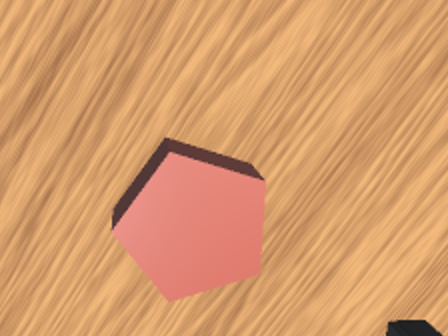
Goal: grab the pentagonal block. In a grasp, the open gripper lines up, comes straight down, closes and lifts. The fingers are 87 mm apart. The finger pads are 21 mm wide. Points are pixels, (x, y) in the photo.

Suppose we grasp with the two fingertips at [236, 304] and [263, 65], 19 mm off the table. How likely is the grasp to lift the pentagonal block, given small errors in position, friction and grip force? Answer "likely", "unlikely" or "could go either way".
likely
